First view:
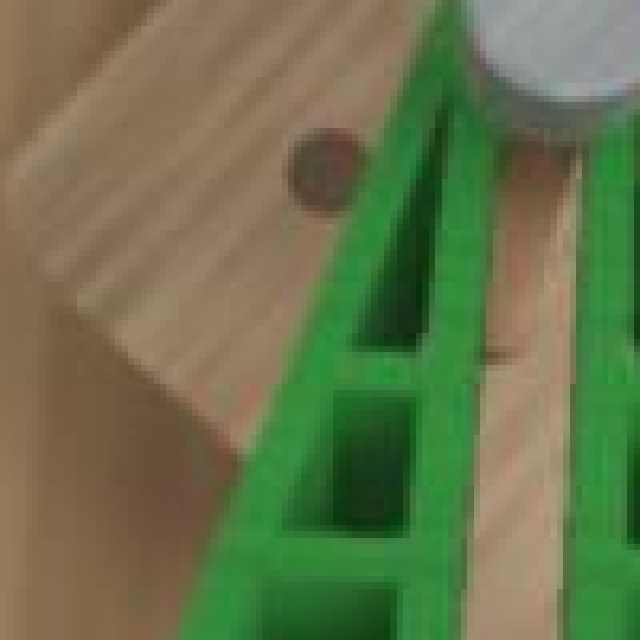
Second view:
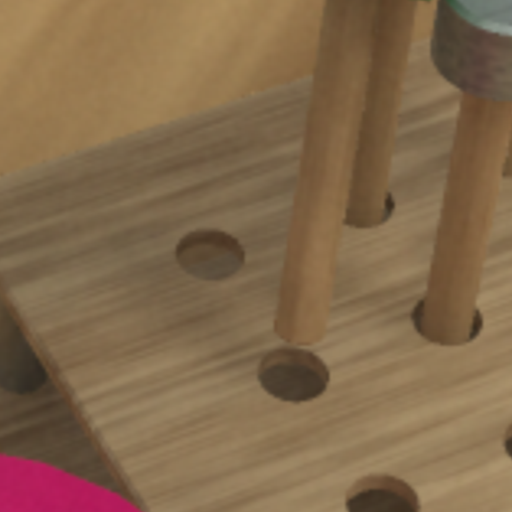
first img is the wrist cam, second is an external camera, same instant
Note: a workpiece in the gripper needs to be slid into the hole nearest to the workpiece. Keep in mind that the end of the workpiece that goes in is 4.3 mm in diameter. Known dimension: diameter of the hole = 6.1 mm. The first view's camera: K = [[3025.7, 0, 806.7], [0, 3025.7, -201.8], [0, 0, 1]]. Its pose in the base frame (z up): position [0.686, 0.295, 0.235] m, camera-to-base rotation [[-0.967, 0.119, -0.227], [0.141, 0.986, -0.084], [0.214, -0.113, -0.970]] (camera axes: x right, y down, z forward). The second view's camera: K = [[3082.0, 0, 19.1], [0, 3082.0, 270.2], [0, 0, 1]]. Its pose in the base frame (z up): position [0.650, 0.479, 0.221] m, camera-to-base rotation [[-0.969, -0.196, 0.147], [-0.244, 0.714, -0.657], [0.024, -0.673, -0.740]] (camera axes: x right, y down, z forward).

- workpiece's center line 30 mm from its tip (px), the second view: [352, 3]
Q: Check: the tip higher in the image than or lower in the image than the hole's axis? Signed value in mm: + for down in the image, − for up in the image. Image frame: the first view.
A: -0.1
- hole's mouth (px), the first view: [490, 319]
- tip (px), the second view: [299, 333]
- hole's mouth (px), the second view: [293, 374]
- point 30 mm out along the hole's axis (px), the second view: [328, 121]
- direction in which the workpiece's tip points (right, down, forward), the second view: [-0.09, 0.87, 0.49]
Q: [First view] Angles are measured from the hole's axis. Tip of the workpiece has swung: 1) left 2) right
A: 2
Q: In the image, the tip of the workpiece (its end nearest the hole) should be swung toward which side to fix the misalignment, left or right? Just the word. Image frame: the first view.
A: left
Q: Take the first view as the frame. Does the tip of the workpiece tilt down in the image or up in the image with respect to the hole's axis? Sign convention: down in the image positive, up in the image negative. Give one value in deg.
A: 18
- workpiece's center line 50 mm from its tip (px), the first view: [556, 68]
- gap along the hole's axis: 5.2 mm
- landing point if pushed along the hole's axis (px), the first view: [491, 319]
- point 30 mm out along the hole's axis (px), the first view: [547, 347]
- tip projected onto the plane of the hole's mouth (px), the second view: [293, 374]
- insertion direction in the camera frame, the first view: [-0.21, 0.11, 0.97]
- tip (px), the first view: [499, 323]
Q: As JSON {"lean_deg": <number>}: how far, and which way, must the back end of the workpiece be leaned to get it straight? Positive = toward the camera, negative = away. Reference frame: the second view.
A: {"lean_deg": 19}
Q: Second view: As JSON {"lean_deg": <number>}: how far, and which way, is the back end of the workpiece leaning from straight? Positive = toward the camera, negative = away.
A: {"lean_deg": -19}
